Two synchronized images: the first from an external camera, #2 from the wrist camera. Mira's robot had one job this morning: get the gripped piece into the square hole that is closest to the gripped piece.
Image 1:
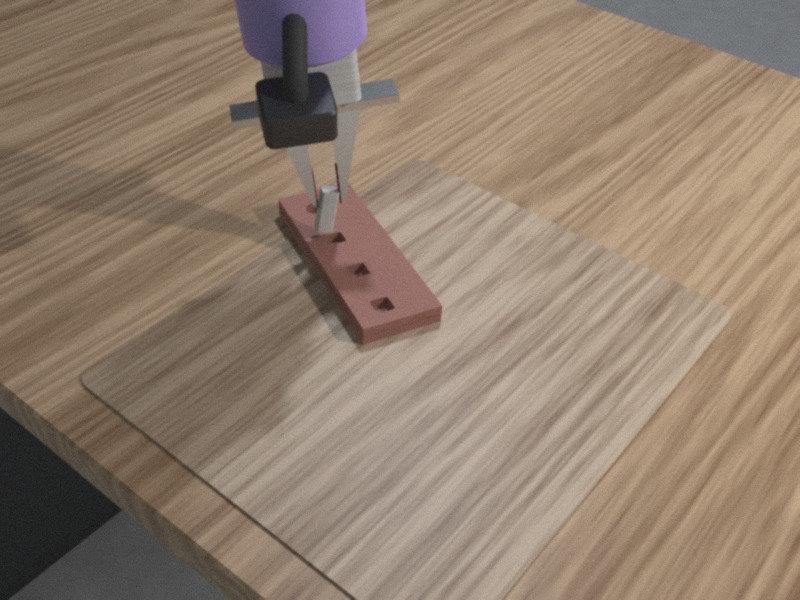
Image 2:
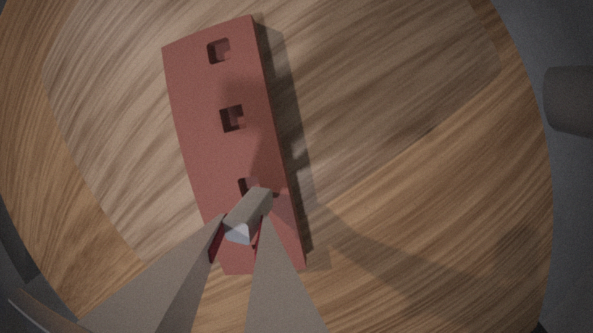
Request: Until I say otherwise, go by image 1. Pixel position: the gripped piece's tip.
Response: [323, 228]
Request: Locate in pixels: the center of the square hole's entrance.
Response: [335, 238]
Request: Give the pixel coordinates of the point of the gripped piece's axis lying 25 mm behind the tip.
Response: [328, 195]
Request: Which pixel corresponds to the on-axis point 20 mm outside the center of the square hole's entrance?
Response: [336, 214]
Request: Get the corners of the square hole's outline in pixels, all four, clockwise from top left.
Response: [324, 235], [340, 231], [347, 240], [331, 244]
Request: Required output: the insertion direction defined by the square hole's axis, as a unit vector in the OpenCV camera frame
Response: [-0.05, 0.75, 0.66]
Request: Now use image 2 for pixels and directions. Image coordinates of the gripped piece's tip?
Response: [262, 197]
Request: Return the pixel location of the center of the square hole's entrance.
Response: [249, 187]
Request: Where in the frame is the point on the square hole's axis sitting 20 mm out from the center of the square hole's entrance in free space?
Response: [239, 201]
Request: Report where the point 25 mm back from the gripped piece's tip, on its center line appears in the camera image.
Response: [241, 225]
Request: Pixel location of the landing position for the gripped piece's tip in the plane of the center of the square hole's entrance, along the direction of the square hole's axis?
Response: [264, 192]
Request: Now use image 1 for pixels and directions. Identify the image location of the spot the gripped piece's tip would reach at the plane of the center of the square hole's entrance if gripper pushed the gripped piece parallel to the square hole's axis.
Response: [323, 237]
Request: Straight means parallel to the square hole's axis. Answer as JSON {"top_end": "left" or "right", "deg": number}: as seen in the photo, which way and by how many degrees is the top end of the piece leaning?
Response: {"top_end": "right", "deg": 9.1}
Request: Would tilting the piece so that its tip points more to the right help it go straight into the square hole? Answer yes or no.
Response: yes
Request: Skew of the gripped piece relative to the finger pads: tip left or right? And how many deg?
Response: left, 17.1 deg
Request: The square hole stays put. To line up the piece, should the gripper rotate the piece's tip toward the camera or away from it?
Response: Rotate the tip 10.5° away from the camera.
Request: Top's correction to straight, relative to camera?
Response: 10.5° toward the camera.
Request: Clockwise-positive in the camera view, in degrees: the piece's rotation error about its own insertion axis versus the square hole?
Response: 14.2°
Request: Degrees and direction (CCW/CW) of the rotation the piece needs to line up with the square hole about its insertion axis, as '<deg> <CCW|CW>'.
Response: 14.2 CCW
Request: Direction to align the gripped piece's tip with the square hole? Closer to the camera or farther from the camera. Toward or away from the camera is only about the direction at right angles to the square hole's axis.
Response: closer
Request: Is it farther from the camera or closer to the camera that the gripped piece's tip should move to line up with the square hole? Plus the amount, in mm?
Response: closer, 1.0 mm
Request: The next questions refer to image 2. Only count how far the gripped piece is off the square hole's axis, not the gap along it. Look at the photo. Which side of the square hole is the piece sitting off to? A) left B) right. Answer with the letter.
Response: B
